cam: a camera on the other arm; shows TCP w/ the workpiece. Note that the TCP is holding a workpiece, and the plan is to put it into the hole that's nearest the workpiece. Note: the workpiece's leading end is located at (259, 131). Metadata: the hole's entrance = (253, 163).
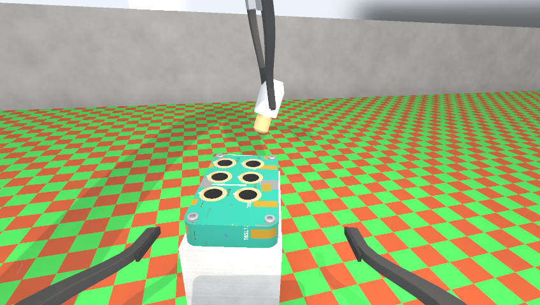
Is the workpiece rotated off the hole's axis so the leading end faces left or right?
left
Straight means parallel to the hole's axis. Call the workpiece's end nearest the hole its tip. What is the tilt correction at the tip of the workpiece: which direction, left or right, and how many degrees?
Right, 17°
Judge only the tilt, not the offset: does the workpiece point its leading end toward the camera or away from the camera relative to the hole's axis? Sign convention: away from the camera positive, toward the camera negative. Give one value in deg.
-10
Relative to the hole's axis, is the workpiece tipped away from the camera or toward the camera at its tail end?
away
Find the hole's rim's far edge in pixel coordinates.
(253, 160)
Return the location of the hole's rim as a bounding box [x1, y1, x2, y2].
[245, 160, 260, 167]
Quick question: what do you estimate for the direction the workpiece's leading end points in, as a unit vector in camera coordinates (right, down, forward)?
[-0.30, 0.93, 0.22]
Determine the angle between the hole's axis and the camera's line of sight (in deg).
64
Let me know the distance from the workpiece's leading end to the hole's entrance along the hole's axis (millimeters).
28.6
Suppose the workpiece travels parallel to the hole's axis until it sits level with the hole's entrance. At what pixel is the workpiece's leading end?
(259, 163)
